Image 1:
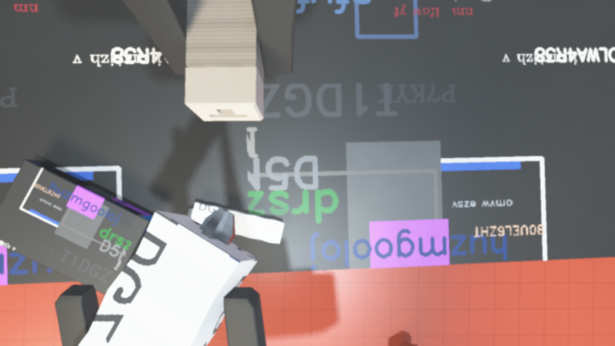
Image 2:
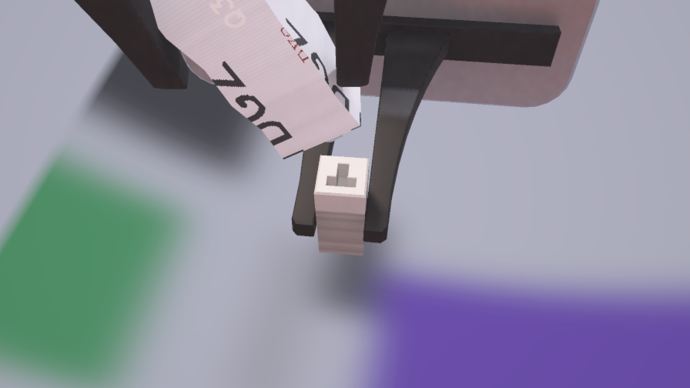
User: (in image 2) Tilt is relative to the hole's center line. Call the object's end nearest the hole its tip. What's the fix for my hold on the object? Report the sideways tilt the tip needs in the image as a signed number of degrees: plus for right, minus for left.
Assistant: -30°
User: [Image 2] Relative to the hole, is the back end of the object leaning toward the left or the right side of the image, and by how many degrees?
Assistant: Toward the left side, 30 degrees
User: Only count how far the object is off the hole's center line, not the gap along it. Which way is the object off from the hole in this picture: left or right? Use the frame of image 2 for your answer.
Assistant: left
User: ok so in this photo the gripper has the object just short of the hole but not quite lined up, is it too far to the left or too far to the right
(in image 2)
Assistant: too far to the left
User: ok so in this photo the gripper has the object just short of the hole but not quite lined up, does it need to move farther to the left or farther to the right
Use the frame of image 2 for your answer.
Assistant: farther to the right
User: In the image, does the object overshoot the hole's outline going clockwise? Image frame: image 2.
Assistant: No.
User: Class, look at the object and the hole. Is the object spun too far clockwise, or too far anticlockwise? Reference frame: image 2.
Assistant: anticlockwise
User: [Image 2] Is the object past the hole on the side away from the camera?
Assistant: No
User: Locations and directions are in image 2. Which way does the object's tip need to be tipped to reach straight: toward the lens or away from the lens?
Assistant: Away from the lens, by 4°.
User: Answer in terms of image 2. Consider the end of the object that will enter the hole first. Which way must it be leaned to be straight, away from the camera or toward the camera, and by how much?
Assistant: Away from the camera, 4°
